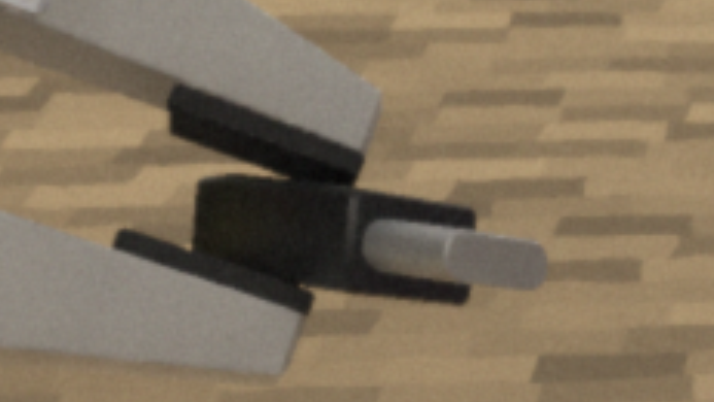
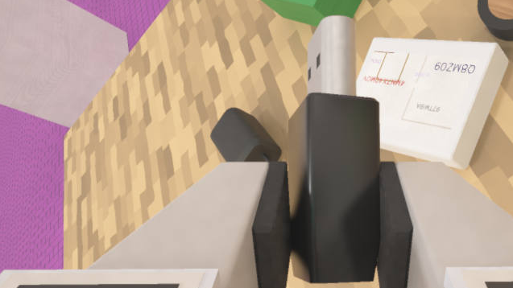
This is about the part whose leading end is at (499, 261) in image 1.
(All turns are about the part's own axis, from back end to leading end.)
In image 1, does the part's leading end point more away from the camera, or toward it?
Toward
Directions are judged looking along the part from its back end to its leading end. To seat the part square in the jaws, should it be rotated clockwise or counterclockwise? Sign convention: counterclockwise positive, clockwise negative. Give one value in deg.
+16
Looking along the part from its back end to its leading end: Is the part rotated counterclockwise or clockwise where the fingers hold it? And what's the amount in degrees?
Clockwise, 16°
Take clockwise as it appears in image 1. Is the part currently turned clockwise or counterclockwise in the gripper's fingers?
Counterclockwise
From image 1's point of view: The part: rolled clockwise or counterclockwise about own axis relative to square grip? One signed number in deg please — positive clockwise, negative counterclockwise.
-16
